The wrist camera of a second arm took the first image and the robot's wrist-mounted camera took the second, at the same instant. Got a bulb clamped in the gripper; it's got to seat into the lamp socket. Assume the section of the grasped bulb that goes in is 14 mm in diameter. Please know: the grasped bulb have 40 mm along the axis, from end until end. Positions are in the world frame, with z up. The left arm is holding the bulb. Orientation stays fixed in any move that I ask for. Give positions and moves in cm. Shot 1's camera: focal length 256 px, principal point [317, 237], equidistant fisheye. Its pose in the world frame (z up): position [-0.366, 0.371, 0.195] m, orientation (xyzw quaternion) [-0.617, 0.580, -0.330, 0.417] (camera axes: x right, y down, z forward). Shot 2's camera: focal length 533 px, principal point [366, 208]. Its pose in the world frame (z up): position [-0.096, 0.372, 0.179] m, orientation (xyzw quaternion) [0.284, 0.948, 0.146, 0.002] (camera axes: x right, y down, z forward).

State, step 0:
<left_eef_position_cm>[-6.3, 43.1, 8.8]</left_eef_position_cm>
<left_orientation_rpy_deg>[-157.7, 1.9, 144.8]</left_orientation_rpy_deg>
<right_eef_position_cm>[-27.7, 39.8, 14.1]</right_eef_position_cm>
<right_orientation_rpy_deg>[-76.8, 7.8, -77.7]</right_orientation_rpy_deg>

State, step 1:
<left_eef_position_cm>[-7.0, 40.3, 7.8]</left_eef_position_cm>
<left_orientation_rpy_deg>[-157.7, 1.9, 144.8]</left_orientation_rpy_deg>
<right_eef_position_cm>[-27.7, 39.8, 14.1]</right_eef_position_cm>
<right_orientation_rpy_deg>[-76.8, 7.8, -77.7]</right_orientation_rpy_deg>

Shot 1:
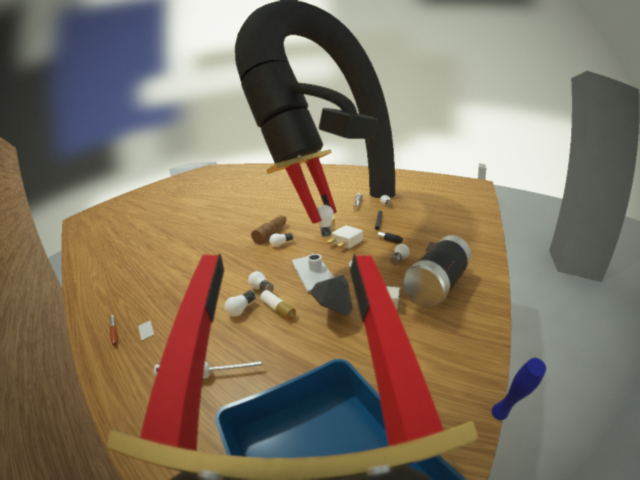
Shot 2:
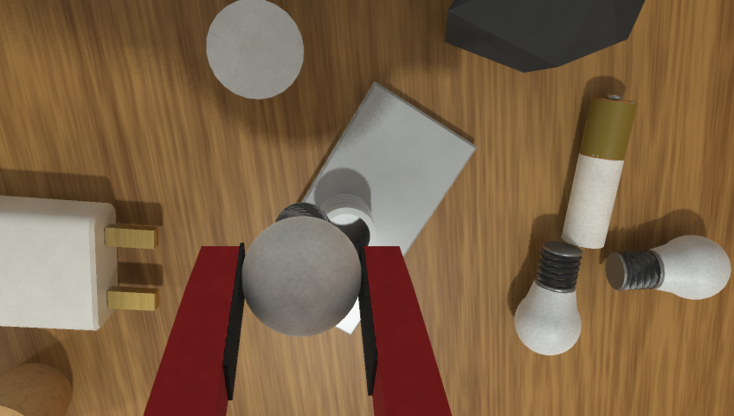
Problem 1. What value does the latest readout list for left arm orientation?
[-157.7, 1.9, 144.8]
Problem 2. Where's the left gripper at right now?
[-7.0, 40.3, 7.8]
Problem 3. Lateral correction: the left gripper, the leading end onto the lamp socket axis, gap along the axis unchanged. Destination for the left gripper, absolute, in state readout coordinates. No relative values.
[-7.3, 42.1, 7.8]
